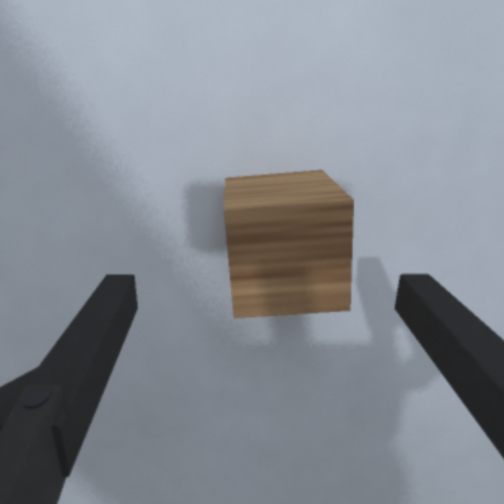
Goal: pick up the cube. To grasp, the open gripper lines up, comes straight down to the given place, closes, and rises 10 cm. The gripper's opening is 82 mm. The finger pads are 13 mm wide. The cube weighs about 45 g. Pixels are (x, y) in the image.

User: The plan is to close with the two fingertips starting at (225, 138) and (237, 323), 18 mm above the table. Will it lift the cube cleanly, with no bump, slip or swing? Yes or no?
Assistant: Yes
